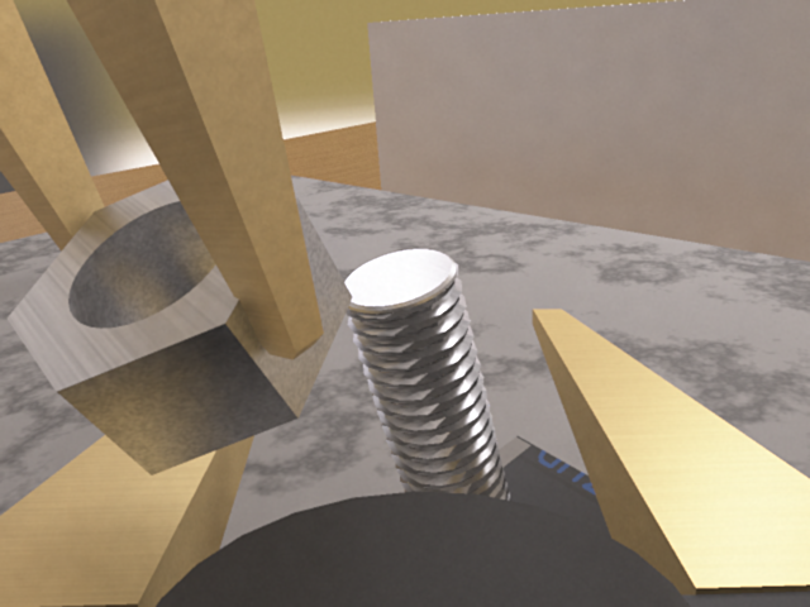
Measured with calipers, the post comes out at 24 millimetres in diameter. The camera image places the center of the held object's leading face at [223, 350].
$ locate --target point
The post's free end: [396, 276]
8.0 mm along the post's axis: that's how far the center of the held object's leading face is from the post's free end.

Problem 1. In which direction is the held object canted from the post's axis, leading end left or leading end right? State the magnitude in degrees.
right, 9 deg

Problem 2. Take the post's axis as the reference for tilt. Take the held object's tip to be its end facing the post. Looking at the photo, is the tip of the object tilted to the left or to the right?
To the right.

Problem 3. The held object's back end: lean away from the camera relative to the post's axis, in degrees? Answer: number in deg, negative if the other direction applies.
-14

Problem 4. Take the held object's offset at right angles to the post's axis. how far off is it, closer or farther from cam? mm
closer, 21.6 mm

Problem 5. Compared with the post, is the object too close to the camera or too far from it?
Too close

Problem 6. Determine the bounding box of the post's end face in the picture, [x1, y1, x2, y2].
[343, 249, 451, 305]

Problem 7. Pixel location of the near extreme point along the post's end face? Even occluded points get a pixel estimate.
[411, 298]

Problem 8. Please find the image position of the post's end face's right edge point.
[449, 258]

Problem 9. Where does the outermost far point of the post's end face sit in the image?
[384, 256]

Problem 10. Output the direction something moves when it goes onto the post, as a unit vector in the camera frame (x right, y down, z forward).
[0.23, 0.85, 0.48]

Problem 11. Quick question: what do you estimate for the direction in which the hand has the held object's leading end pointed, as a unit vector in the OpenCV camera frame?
[0.32, 0.66, 0.68]

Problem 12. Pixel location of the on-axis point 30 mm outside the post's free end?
[355, 126]

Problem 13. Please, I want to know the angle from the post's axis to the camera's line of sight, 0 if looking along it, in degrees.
64 deg

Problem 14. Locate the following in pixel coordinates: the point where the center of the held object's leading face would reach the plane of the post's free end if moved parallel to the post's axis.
[241, 390]
